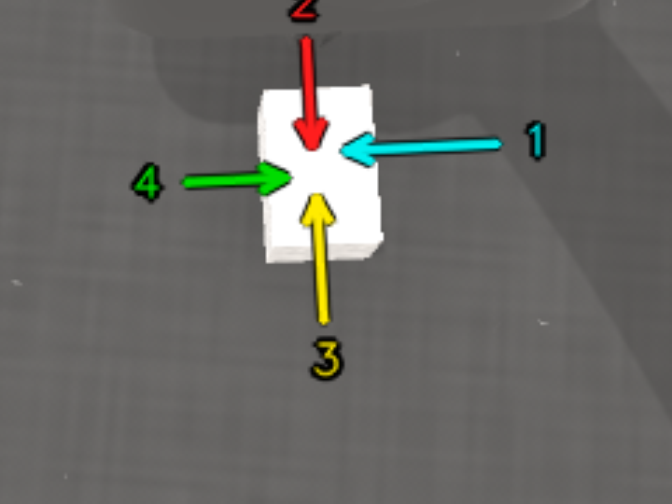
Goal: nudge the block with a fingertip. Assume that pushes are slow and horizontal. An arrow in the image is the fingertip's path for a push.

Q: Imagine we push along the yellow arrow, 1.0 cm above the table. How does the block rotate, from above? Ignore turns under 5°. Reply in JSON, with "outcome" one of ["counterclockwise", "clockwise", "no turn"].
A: {"outcome": "no turn"}
